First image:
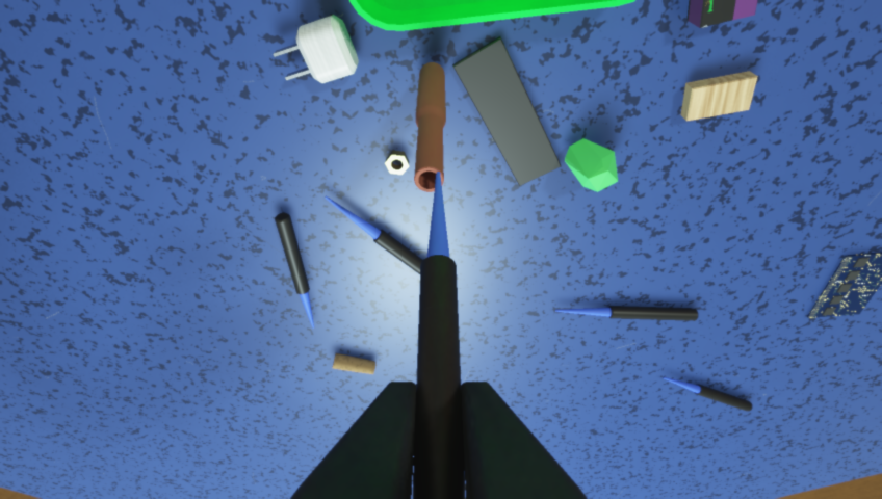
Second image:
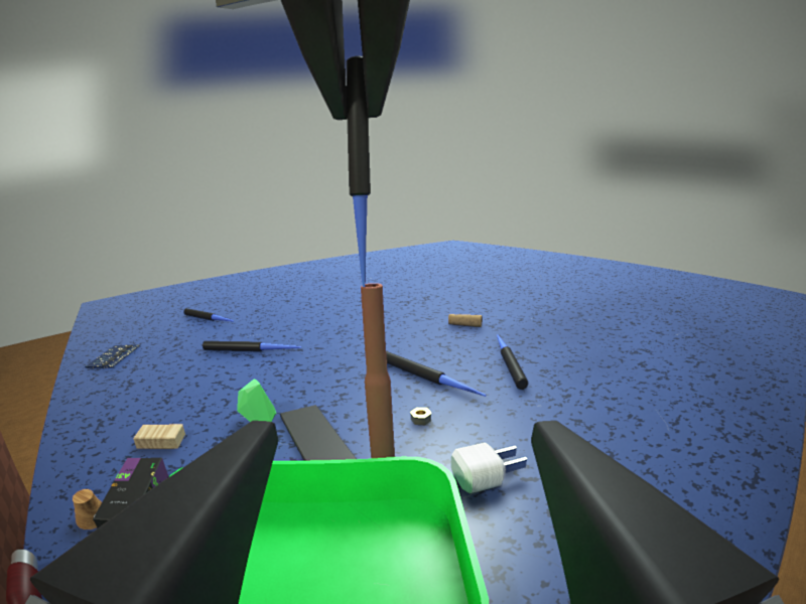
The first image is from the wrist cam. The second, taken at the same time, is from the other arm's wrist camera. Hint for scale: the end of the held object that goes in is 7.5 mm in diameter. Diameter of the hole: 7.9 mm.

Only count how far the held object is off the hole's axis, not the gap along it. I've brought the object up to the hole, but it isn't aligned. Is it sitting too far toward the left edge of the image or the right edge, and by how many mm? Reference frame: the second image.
The left edge, 4 mm

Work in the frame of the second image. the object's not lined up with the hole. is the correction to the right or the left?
to the right

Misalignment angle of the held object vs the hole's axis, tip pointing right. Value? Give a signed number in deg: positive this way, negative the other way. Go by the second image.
-1

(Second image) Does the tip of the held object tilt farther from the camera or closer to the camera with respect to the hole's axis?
Closer

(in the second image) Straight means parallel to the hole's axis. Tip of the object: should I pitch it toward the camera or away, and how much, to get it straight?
Away, 6°

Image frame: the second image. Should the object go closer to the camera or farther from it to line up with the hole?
Farther

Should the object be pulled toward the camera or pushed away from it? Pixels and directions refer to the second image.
pushed
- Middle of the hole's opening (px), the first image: (428, 180)
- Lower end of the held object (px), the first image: (438, 173)
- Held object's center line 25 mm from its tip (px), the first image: (438, 218)
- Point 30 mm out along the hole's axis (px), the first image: (427, 229)
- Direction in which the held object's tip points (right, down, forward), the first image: [0.00, -0.72, 0.69]
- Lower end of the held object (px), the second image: (363, 286)
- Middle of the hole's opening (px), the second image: (371, 285)
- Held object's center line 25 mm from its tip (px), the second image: (361, 236)
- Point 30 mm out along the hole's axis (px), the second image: (368, 226)
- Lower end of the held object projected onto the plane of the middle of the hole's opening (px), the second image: (363, 287)
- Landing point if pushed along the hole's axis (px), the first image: (438, 172)

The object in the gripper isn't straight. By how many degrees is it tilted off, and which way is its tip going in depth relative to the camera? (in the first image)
6°, tip toward the camera

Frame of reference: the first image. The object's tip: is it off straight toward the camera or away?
Toward, by 6°.
